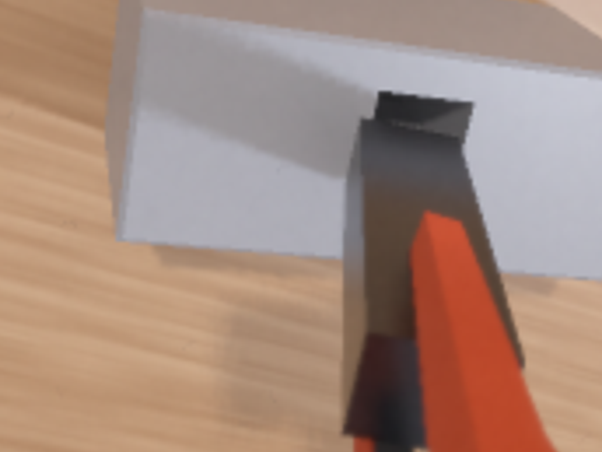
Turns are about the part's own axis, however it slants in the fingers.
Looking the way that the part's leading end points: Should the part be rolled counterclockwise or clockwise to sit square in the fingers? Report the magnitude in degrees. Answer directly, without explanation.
Clockwise, 6 degrees
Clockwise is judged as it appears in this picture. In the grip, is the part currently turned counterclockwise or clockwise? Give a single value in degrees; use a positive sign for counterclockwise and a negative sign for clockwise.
+6
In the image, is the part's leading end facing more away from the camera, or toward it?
Away
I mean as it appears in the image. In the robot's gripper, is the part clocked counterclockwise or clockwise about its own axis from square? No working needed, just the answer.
Counterclockwise
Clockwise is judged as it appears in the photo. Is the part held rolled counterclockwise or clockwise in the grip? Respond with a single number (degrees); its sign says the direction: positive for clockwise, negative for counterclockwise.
-6
